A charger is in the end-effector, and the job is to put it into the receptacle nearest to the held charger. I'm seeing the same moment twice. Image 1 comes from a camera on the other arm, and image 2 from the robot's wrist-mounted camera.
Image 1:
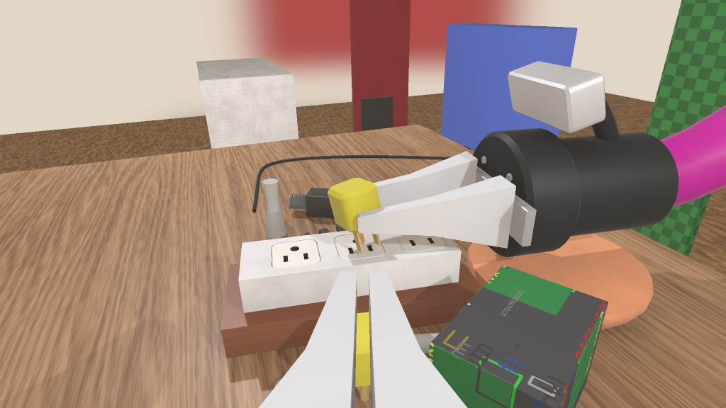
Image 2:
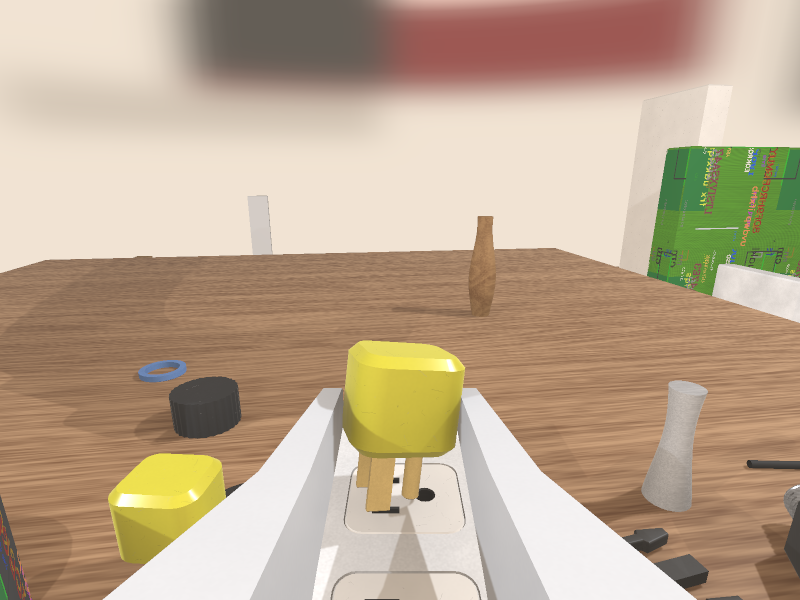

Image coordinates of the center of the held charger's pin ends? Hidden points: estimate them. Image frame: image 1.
(365, 245)

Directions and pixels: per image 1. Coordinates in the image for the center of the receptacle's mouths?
(358, 245)

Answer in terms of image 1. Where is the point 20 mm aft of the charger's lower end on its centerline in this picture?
(358, 217)

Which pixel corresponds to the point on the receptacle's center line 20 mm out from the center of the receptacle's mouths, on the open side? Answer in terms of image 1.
(358, 218)

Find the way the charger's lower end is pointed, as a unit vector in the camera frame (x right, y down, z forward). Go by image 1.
[0.22, 0.91, 0.35]

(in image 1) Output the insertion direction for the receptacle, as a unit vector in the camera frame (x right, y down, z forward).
[0.02, 0.91, 0.42]

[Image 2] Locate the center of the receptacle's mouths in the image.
(404, 494)

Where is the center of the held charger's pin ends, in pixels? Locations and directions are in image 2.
(389, 497)

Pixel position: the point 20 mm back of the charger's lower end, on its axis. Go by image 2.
(397, 428)

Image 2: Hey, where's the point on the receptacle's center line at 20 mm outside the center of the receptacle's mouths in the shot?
(404, 433)

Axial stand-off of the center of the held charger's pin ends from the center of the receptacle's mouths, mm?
2 mm

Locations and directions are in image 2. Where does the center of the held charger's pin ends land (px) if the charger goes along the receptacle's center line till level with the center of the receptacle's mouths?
(389, 503)

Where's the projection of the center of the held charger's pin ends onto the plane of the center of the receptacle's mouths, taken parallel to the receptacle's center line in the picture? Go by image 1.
(365, 247)

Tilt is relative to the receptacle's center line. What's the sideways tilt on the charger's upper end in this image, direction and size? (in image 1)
Left, 12°

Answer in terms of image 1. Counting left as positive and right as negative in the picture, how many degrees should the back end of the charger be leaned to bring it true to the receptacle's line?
-12°

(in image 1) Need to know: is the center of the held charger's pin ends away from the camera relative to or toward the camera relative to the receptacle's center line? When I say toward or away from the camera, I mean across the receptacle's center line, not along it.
Toward

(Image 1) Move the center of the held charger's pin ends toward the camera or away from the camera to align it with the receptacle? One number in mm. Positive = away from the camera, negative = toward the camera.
3

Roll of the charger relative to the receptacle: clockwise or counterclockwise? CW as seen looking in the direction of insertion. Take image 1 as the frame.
Counterclockwise

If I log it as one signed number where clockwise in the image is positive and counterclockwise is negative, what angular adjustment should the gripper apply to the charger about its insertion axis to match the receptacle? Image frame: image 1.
16°

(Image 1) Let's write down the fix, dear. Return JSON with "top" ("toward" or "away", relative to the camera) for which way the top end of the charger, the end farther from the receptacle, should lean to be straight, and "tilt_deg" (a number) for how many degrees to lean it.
{"top": "toward", "tilt_deg": 4}

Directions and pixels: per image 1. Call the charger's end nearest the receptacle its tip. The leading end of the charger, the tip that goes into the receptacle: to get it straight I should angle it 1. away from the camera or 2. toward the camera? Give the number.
1

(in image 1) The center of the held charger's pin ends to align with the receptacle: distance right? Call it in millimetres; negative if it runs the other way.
-4

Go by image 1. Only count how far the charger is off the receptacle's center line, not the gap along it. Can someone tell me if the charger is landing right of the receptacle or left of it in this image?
It's landing right of it.

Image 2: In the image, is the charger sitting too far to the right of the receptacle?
No

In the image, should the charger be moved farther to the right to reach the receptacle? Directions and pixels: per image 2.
Yes

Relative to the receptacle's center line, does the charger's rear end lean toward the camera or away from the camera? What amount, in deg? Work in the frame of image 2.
Away, 11°

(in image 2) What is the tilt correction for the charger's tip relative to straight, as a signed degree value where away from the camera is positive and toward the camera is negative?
+11°
